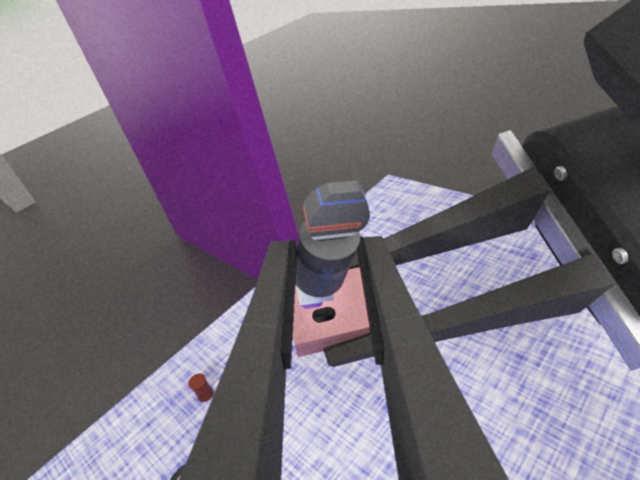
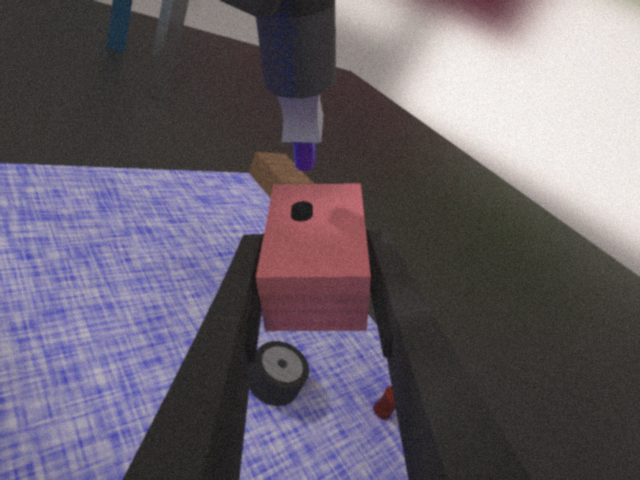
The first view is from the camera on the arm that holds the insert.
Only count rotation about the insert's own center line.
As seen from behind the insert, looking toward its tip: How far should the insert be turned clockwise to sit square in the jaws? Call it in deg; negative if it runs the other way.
10

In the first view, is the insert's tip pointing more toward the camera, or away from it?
away
